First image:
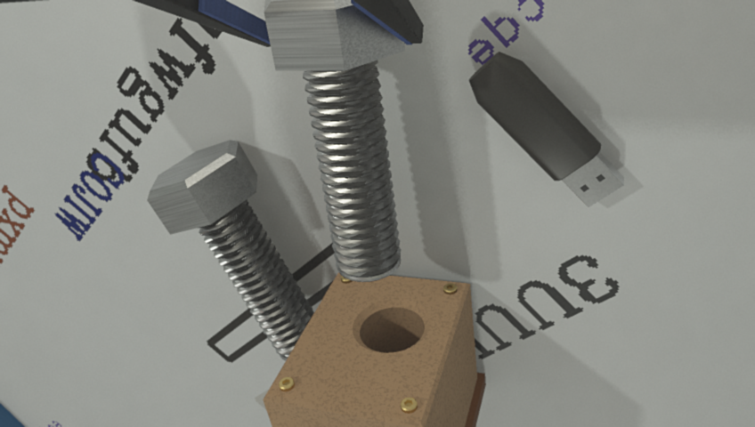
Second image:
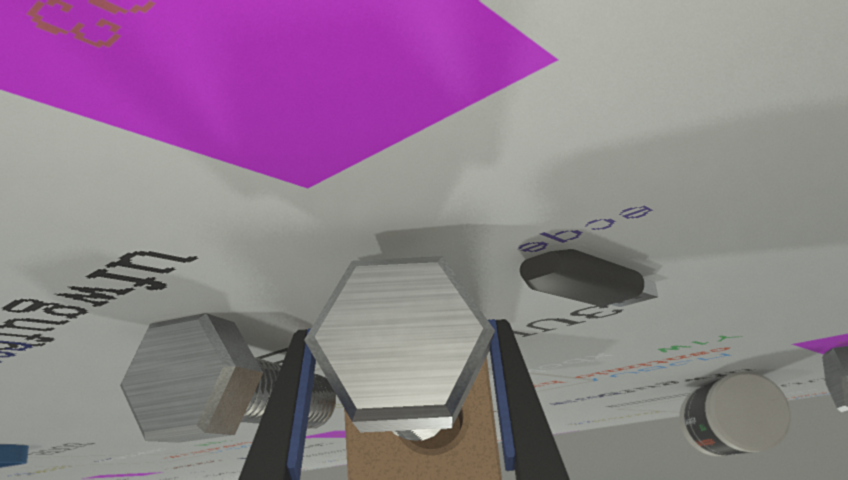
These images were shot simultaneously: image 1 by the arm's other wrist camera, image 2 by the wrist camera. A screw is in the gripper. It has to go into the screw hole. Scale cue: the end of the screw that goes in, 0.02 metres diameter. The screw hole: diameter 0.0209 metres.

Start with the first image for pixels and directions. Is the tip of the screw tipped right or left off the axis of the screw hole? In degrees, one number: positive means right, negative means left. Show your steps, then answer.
Tip at [369, 264]
50 mm back along its center line: [345, 105]
If it were straight, that would be at [341, 110]
The difference has a component of 5.0 px right
At about 3.86 px/mm, that's 5.0 / 3.86 = 1.3 mm
Its back end leans asin(1.3 / 50) = 1° that way, so its tip points left
=> -1

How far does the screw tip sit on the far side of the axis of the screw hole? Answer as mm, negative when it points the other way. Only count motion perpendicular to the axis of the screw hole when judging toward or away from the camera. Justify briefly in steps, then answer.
Tip at [369, 264], screw hole at [391, 324]
Gap along the axis ≈ 23.1 mm
Pushed straight in, it lands at [379, 321]
Its miss has a component of 4.5 px away from the camera
Scale that way ≈ 2.13 px/mm
Offset = 4.5 / 2.13 = 2.1 mm
=> 2.1

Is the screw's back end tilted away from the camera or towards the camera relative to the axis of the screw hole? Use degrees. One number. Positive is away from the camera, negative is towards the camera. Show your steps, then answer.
If it were straight, the screw would be seen about 54° from end-on
It's seen about 57° from end-on
Its back end leans 57 - 54 = 3° away from the camera, so its tip points towards the camera
=> 3
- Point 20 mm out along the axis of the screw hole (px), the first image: [382, 274]
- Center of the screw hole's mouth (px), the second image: [431, 415]
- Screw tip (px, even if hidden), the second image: [416, 406]
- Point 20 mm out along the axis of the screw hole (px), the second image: [430, 408]
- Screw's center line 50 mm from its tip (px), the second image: [407, 368]
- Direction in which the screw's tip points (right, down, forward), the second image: [0.03, 0.39, 0.92]
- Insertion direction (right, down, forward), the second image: [0.03, 0.34, 0.94]
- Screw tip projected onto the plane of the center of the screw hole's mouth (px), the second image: [418, 414]
